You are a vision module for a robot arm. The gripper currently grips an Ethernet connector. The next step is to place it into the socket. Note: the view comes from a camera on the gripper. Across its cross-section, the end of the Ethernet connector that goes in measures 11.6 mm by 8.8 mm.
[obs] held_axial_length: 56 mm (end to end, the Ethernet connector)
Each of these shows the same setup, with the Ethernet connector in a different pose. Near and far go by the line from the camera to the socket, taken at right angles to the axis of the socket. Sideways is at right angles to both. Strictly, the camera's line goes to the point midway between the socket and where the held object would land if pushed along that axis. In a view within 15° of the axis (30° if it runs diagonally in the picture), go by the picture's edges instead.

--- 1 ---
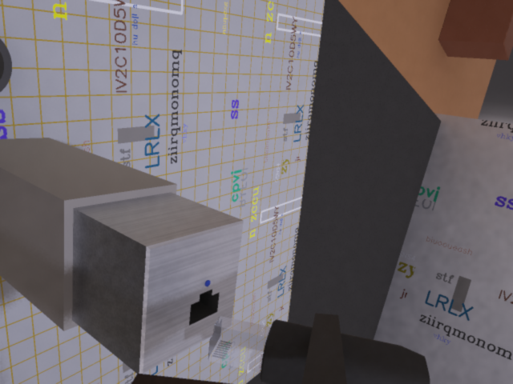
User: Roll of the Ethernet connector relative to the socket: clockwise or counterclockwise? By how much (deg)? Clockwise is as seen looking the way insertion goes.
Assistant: 2° counterclockwise
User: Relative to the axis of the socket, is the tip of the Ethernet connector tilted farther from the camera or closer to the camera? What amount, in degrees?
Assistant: 20° closer
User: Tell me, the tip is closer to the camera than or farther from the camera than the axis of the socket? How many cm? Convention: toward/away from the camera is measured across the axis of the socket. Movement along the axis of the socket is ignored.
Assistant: 0.16 cm closer
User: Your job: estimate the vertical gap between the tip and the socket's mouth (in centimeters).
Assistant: 0.95

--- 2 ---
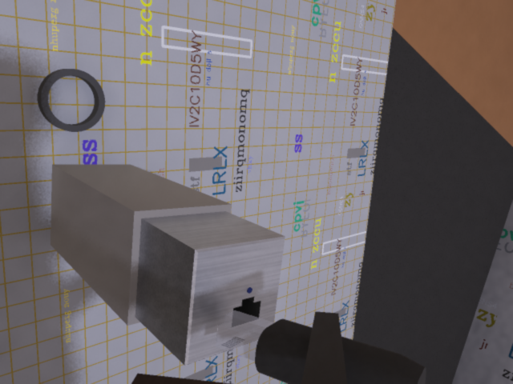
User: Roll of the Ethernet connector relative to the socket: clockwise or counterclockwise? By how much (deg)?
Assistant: 3° clockwise
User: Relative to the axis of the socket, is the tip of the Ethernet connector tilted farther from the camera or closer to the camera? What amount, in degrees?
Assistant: 11° closer
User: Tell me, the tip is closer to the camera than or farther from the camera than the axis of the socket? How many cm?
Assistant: 0.98 cm closer
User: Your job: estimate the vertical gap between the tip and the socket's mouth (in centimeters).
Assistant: 0.60

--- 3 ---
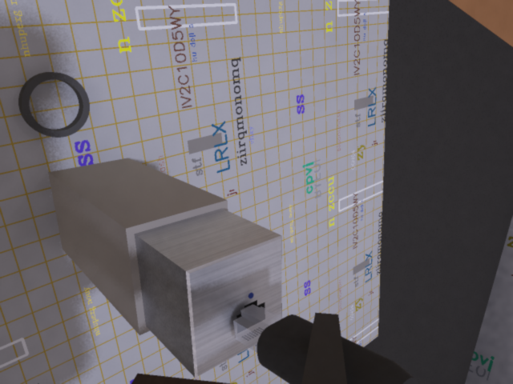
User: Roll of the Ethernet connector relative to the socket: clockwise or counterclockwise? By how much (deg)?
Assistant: 0°
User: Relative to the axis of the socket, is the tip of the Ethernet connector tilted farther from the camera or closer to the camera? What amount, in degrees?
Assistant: 6° farther
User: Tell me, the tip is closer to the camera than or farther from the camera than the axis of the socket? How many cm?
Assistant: 0.21 cm closer
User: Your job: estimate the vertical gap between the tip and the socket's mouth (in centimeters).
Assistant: 0.19

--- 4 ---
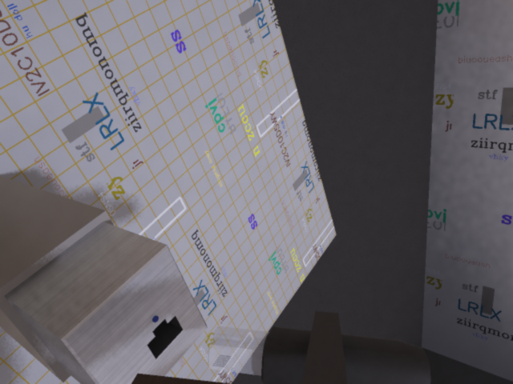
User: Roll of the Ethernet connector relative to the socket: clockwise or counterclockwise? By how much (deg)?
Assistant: 36° clockwise
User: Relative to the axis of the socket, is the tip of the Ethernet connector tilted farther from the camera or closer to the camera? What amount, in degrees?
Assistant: 21° closer
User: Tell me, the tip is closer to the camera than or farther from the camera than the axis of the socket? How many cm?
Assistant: 0.02 cm farther
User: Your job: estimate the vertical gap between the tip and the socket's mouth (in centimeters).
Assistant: 1.83

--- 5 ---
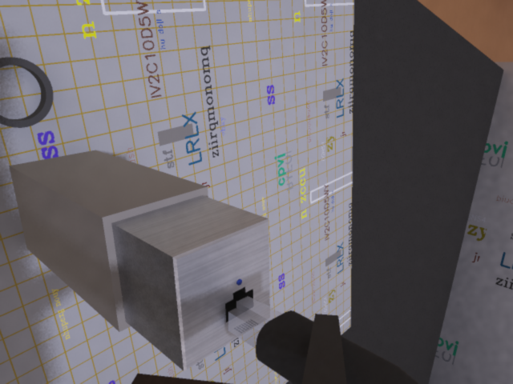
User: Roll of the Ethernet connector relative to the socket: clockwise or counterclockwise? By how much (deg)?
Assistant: 4° clockwise
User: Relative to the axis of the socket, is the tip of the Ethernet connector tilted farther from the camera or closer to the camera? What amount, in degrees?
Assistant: 0°
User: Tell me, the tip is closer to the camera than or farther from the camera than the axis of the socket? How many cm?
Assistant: 0.14 cm farther
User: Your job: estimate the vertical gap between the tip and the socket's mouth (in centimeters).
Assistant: 0.13

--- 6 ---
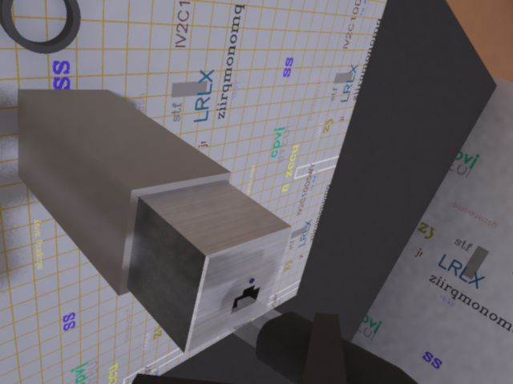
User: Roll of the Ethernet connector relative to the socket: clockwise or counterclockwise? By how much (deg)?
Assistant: 3° clockwise
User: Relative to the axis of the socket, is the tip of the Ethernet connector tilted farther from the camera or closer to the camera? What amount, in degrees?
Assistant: 13° farther
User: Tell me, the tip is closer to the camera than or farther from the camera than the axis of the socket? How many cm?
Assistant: 0.41 cm closer
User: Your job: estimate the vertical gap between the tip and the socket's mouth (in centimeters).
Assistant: 0.42

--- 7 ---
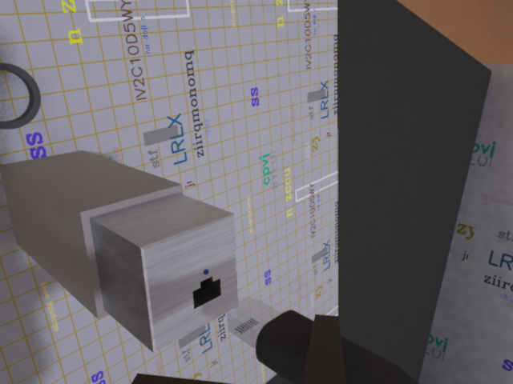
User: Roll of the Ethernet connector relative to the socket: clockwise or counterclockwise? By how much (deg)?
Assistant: 0°
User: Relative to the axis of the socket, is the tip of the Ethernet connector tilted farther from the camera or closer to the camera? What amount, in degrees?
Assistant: 0°
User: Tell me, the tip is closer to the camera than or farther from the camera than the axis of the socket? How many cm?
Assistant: 0.00 cm
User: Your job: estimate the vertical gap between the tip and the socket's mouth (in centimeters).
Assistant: 1.75

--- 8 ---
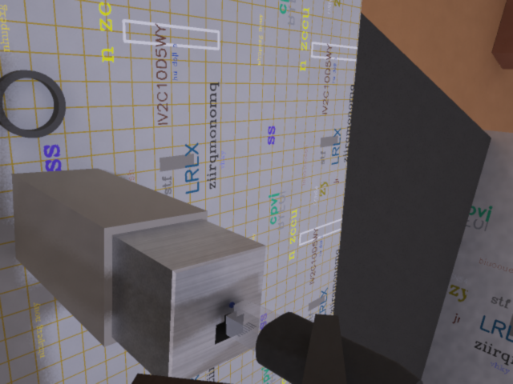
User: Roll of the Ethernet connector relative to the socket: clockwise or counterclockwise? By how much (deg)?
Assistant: 6° counterclockwise
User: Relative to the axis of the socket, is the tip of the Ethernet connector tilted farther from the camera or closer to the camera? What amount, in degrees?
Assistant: 1° closer
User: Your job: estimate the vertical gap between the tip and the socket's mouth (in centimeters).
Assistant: 0.27
